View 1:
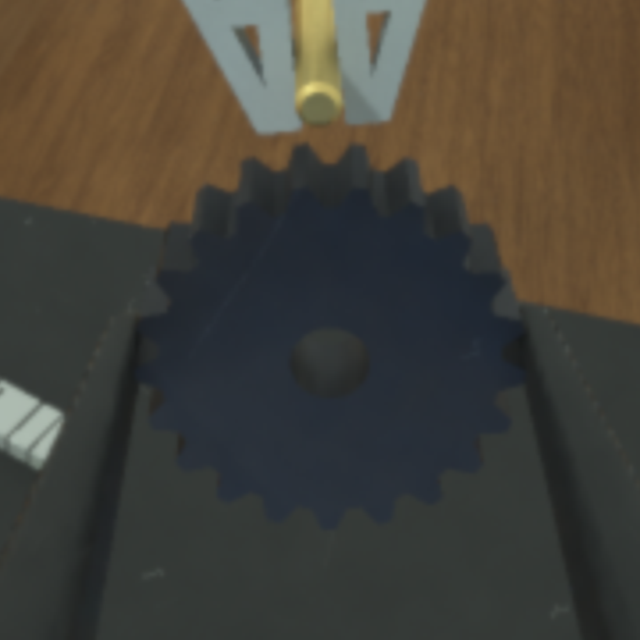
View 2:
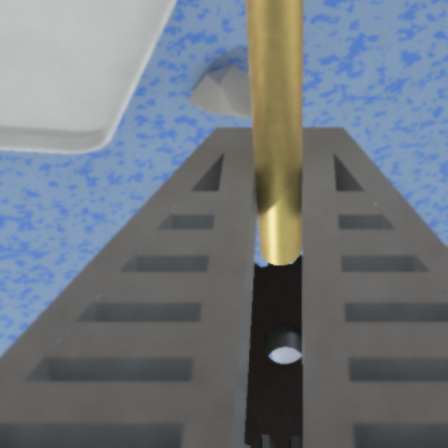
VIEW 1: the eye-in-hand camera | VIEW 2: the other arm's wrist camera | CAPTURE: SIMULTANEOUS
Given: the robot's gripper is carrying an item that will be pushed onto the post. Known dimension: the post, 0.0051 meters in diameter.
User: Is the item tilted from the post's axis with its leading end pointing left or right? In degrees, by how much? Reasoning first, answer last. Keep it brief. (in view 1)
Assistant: Leading end at (328, 310)
10 mm back along its center line: (330, 381)
If it were straight, that would be at (330, 381)
The difference has a component of 0.4 px left
At about 12.69 px/mm, that's 0.4 / 12.69 = 0.0 mm
Its back end leans asin(0.0 / 10) = 0° that way
=> 0°

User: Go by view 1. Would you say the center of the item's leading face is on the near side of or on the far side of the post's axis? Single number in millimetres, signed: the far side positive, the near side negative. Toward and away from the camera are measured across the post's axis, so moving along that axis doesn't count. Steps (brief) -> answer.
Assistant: View 1: leading end at (328, 310), post at (318, 107)
View 2: leading end at (284, 343), post at (280, 250)
Let g be the gap along the axis, d the offset away from view 1's camera, and s the offset to the right in view 1
s ≈ 0.5 mm
In view 1 it looks 17.1 mm out along the axis: 0.42 g + 0.91 d = 17.1
In view 2 it looks 13.7 mm out along the axis: 0.55 g - 0.84 d - 0.04 s = 13.7
Solving: g = 31.5 mm, d = 4.3 mm
=> +4.3

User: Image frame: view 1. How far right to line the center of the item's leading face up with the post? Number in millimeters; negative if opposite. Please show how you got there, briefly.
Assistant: Leading end at (328, 310), post at (318, 107)
Gap along the axis ≈ 31.6 mm
Pushed straight on, it lands at (324, 144)
Its miss has a component of 4.6 px right
Scale that way ≈ 9.44 px/mm
Offset = 4.6 / 9.44 = 0.5 mm
=> -0.5
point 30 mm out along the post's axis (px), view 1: (321, 256)
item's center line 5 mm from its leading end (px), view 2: (285, 358)
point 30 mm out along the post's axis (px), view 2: (283, 365)
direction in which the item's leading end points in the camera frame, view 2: [0.00, -0.73, -0.69]
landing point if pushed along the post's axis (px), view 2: (282, 220)

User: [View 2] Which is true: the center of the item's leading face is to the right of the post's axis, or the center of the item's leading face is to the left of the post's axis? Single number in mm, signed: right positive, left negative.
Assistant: +0.3
